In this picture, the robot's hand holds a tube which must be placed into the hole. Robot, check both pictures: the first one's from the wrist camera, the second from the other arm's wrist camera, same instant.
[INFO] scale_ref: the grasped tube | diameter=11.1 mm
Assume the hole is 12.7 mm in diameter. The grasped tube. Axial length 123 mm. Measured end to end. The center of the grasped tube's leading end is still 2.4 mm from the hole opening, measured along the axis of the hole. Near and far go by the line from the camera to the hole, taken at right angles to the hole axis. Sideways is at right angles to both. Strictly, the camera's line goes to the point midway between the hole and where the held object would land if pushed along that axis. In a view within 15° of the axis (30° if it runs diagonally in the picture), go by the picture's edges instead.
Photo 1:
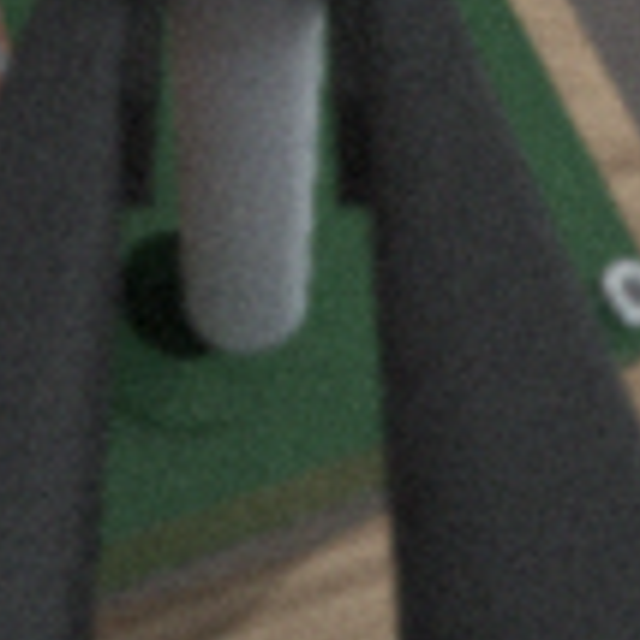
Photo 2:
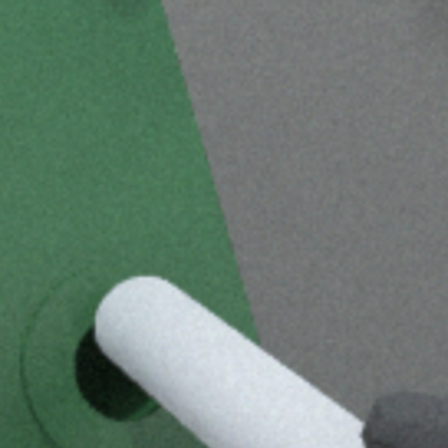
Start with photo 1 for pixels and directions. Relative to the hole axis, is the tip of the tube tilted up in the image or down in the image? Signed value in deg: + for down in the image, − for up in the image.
+18
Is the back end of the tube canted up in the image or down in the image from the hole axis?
up
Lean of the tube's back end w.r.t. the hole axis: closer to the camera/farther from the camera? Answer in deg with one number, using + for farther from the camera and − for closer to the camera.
-16
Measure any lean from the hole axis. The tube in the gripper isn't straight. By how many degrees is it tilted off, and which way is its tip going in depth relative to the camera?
16°, tip away from the camera
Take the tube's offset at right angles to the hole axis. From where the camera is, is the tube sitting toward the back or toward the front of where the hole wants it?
back
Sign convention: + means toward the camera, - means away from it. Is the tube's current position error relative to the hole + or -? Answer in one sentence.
The error is -.
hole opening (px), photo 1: (179, 295)
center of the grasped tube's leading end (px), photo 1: (245, 296)
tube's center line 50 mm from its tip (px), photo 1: (245, 13)
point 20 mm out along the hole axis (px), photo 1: (270, 207)
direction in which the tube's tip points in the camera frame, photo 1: [0.00, 0.54, 0.84]
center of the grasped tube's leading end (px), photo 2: (141, 321)
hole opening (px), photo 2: (124, 368)
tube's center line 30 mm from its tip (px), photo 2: (252, 411)
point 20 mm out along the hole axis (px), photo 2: (211, 355)
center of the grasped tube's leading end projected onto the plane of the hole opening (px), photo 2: (131, 323)
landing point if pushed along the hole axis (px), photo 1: (234, 305)
